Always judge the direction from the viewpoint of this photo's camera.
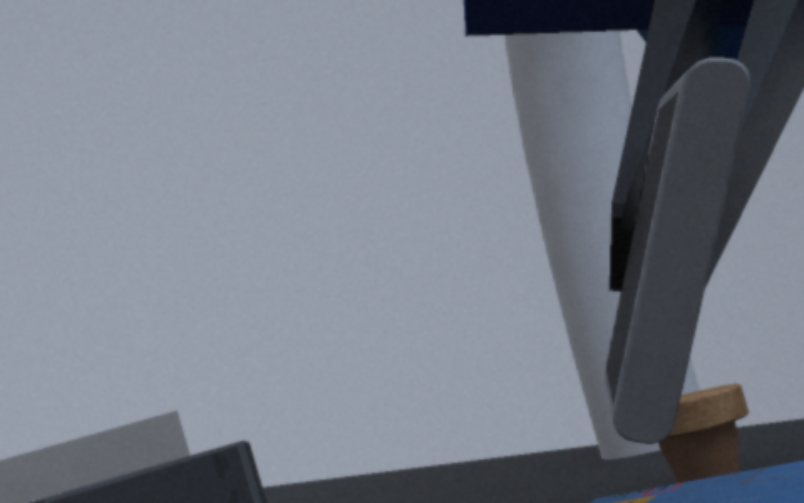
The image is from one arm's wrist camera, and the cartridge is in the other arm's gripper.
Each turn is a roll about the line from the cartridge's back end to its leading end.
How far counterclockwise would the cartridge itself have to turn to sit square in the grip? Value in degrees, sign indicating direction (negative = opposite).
+4
